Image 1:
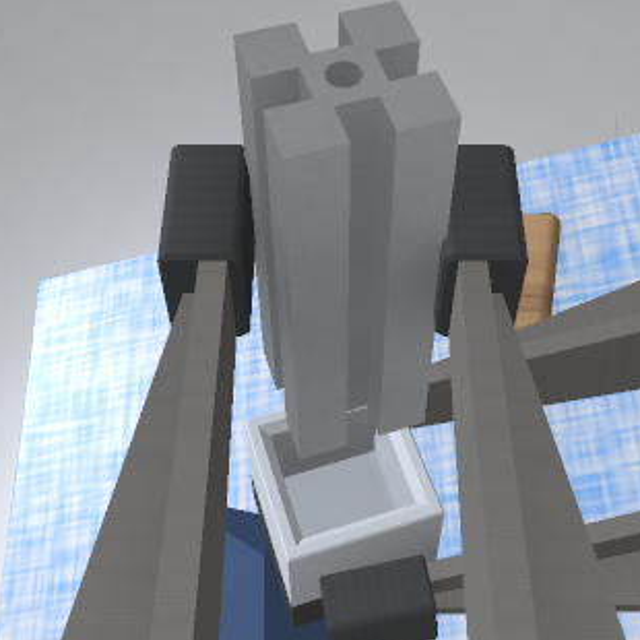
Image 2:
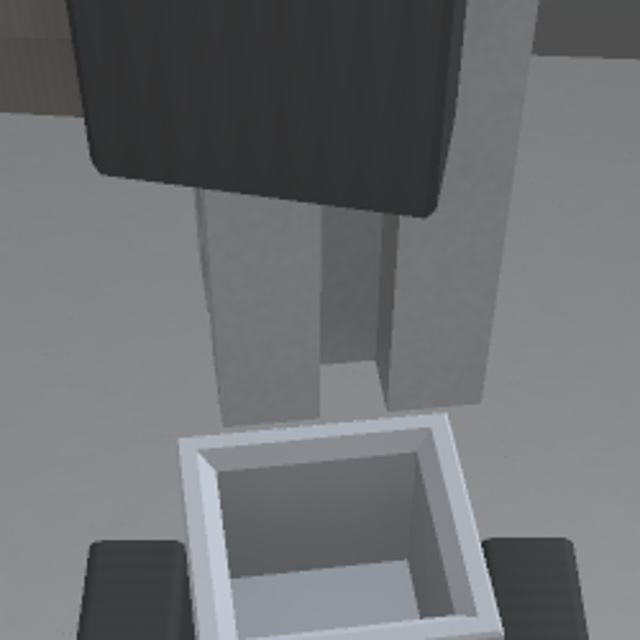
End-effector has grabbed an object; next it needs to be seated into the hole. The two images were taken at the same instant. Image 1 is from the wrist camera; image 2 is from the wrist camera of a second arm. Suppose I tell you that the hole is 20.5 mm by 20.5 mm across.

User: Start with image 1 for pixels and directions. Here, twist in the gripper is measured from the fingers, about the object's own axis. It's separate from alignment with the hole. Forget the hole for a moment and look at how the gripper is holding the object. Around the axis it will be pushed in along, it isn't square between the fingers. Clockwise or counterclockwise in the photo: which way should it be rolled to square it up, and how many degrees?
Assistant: clockwise, 18 degrees

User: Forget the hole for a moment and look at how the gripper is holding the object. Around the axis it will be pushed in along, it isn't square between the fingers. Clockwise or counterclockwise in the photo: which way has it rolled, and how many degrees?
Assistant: counterclockwise, 18 degrees

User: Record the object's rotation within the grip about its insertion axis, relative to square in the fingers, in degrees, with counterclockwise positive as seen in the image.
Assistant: +18°
